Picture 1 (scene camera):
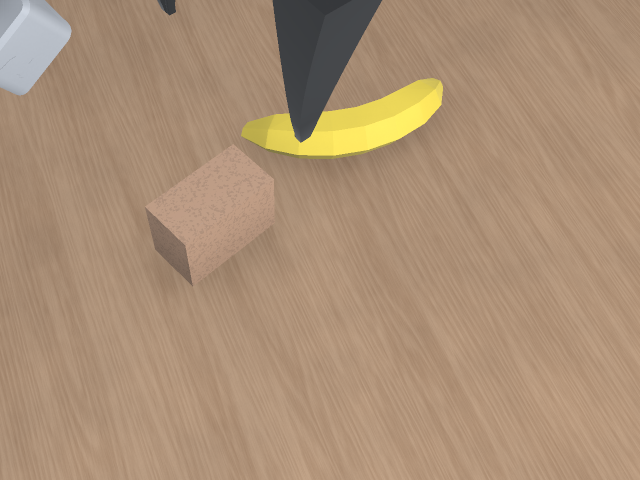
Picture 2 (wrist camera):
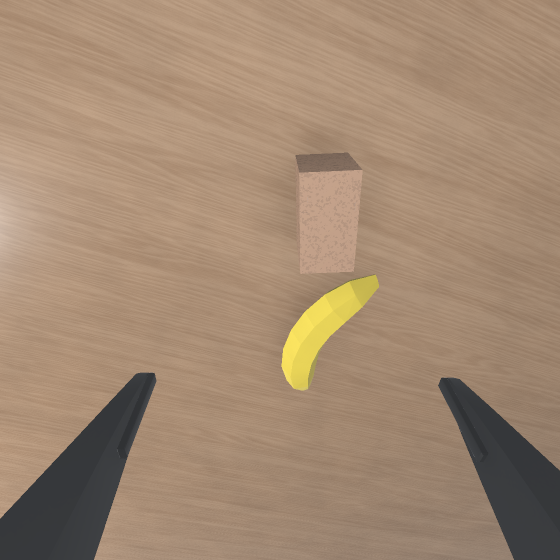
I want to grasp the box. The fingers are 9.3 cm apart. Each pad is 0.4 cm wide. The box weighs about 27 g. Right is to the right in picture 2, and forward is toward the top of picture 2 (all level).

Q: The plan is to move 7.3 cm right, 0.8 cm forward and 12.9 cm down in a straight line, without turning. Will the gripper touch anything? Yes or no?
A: Yes
